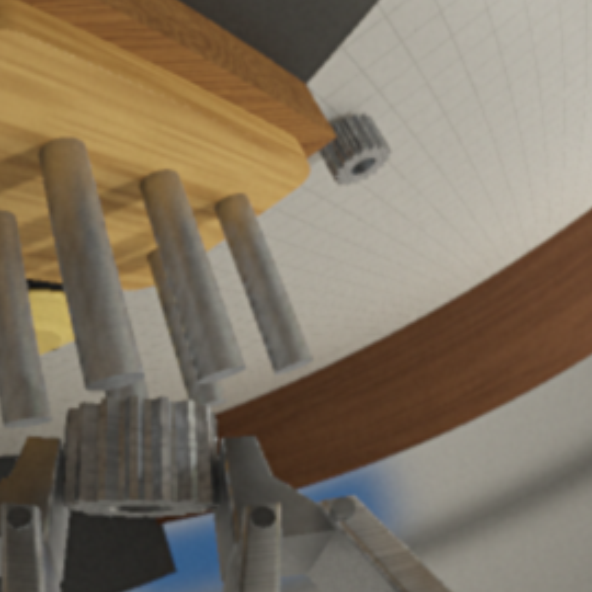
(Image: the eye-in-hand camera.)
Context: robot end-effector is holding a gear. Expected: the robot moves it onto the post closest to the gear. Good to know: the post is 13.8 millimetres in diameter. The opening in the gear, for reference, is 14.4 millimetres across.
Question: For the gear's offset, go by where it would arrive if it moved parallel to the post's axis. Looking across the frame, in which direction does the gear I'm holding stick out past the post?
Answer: To the right.

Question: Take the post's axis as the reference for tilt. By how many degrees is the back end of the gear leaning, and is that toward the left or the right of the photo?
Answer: 14°, toward the left.

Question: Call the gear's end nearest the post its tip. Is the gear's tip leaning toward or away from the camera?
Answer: It's leaning away from the camera.

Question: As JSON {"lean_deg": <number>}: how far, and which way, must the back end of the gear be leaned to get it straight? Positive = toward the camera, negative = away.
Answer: {"lean_deg": -9}

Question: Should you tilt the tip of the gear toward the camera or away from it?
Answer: toward
